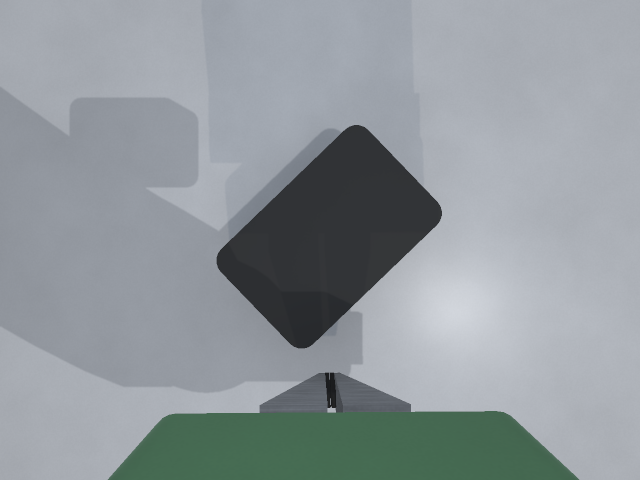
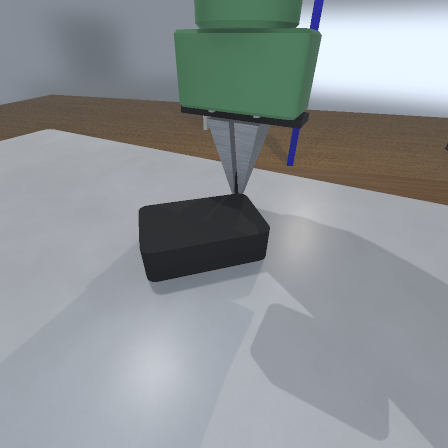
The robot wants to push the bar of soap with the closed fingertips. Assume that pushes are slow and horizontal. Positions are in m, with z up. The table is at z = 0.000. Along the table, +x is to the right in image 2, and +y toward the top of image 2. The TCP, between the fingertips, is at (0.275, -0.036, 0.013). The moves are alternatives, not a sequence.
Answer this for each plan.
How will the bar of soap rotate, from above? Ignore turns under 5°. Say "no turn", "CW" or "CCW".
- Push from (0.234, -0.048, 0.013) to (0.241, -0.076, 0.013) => no turn
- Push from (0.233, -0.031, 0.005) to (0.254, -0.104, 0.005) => CW
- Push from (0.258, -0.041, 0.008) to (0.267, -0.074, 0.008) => CW
